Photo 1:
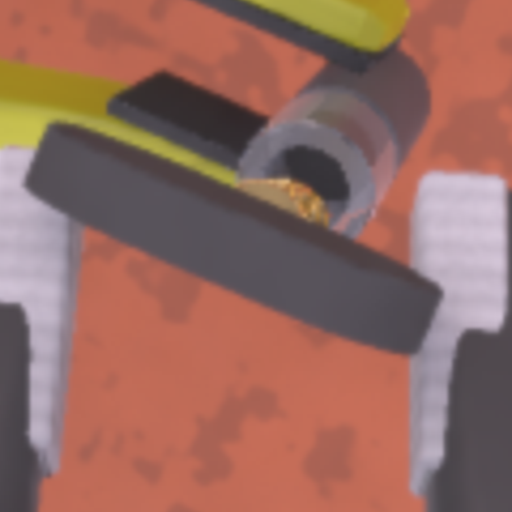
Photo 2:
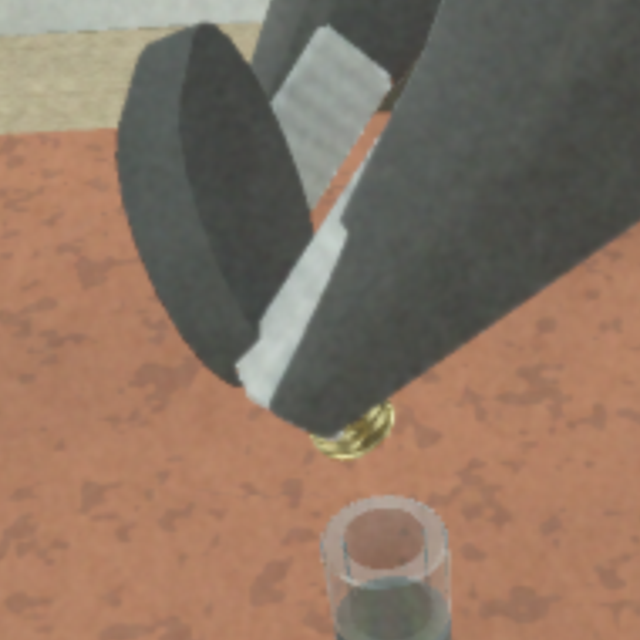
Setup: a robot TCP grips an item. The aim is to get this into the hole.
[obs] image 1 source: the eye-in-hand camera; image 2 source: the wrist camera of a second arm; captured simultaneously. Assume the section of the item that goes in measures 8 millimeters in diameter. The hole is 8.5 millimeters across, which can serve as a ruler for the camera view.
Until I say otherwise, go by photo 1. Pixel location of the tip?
(283, 226)
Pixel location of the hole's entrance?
(304, 190)
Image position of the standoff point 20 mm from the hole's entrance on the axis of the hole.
(249, 263)
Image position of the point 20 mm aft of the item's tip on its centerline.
(244, 233)
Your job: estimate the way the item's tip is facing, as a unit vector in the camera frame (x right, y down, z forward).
[0.13, -0.04, 0.99]
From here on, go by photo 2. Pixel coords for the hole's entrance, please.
(384, 538)
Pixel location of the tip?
(356, 430)
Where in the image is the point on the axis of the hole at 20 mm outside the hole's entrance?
(367, 380)
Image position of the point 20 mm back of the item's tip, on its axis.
(256, 253)
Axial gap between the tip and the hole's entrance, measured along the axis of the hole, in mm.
13.7 mm
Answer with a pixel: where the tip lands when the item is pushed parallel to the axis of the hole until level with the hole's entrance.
(368, 532)
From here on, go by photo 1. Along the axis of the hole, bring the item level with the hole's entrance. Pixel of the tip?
(318, 179)
